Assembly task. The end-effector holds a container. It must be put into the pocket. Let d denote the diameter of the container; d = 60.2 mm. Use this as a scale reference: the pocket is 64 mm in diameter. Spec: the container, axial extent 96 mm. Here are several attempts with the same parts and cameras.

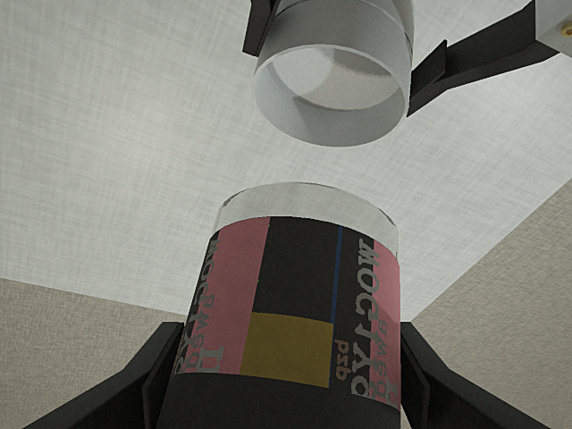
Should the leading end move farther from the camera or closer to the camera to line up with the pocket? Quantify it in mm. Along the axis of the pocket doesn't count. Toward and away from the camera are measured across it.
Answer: farther, 15 mm
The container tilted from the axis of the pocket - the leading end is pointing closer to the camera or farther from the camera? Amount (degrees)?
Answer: farther, 10.0°
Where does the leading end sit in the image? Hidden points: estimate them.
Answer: [306, 233]

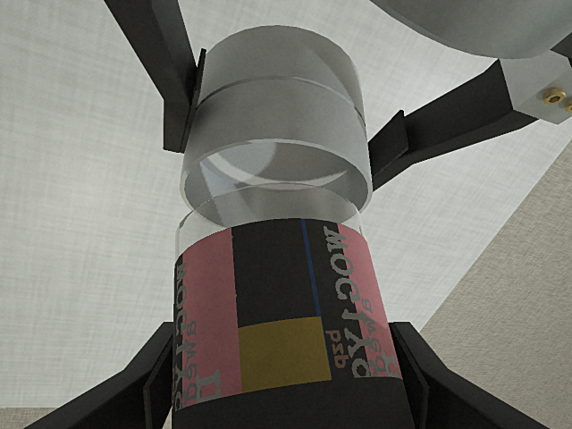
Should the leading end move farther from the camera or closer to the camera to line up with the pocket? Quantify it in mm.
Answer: farther, 3 mm
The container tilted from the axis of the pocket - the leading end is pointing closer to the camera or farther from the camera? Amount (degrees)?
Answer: farther, 3.4°
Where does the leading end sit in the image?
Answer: [269, 232]

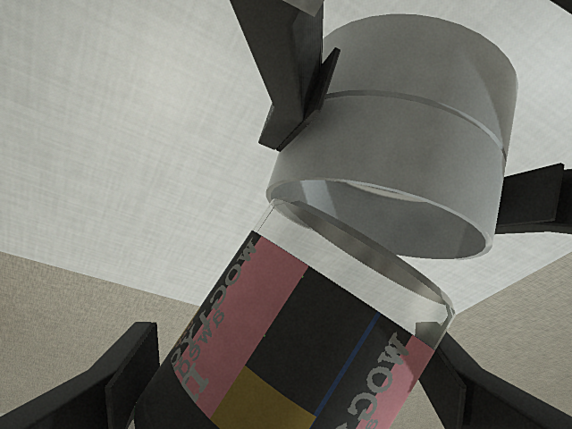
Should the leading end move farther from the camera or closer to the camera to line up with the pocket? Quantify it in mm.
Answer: farther, 3 mm
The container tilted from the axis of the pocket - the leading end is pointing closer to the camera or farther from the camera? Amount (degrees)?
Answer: closer, 4.6°
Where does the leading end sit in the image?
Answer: [361, 251]

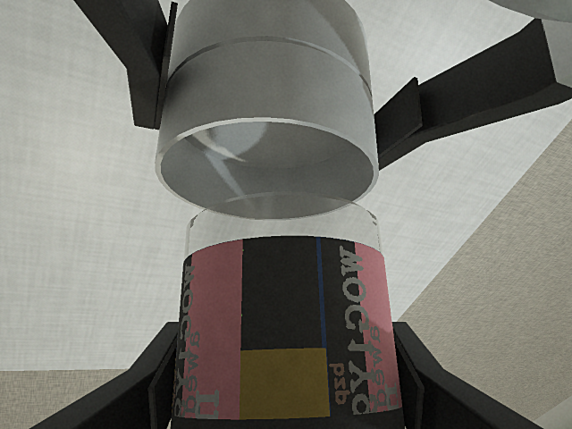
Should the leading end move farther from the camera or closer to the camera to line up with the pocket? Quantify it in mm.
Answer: closer, 9 mm
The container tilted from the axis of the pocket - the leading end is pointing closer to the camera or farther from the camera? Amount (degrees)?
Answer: farther, 1.2°
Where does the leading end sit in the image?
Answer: [283, 230]

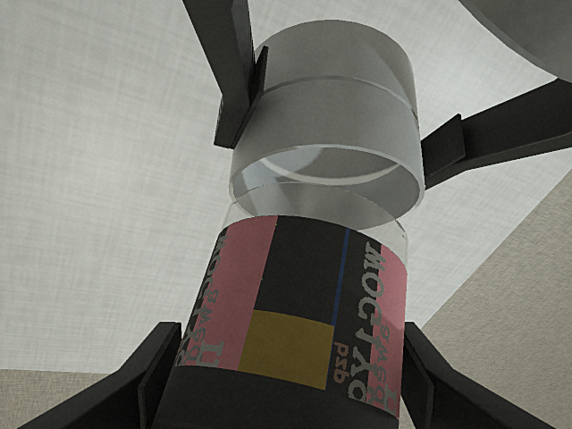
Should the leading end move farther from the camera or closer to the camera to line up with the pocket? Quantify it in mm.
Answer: farther, 2 mm
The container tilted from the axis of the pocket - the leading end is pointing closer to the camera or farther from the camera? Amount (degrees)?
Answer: farther, 8.4°
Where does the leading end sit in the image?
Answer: [315, 234]

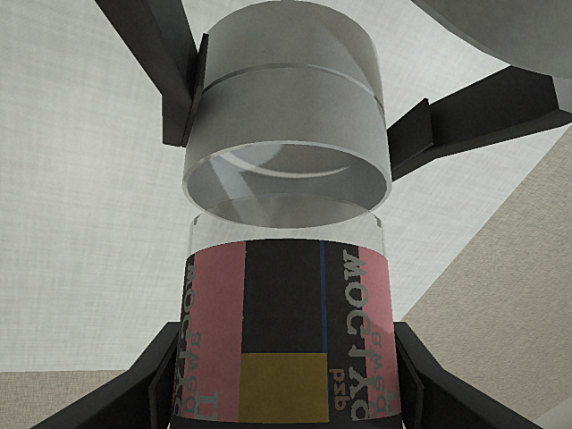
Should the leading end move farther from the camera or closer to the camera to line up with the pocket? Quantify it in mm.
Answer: 0 mm
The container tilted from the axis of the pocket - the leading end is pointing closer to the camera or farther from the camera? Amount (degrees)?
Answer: 0.0°
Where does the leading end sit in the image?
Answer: [287, 229]
